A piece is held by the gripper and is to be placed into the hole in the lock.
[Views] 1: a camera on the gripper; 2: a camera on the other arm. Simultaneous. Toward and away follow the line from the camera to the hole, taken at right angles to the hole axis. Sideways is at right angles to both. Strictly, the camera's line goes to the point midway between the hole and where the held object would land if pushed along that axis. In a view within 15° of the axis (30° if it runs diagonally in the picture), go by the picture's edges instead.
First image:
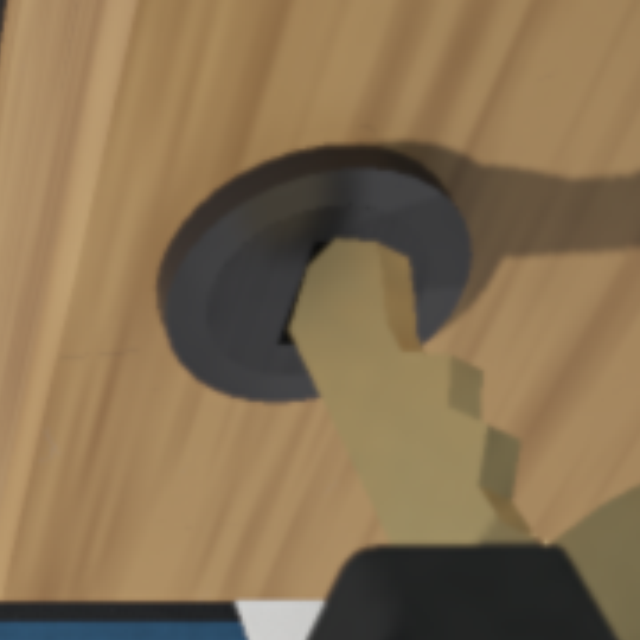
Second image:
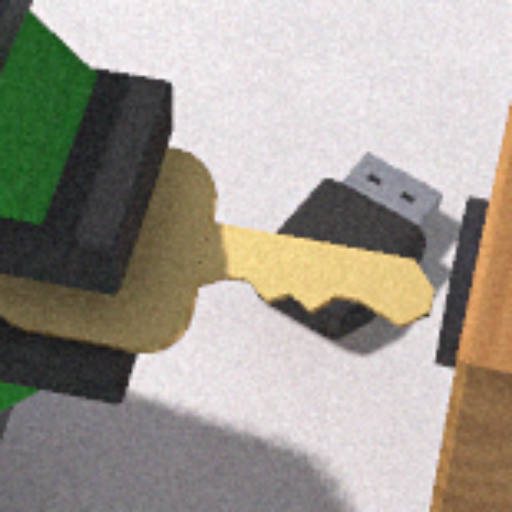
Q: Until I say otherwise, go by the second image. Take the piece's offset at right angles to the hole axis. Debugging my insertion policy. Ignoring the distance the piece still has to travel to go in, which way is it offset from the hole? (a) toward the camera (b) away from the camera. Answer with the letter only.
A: a
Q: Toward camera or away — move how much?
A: 2.8 mm away from the camera.
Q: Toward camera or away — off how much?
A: 2.8 mm toward the camera.
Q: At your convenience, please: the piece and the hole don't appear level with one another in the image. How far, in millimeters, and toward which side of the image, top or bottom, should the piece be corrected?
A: Toward the top, 3.1 mm
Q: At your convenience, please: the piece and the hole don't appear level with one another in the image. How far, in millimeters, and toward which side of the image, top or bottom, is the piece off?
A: Toward the bottom, 3.1 mm
